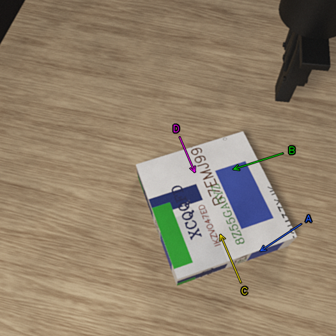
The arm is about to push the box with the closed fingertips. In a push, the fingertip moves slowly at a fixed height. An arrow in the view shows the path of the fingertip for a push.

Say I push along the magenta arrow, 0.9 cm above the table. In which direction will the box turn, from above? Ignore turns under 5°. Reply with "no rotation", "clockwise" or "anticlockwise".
no rotation
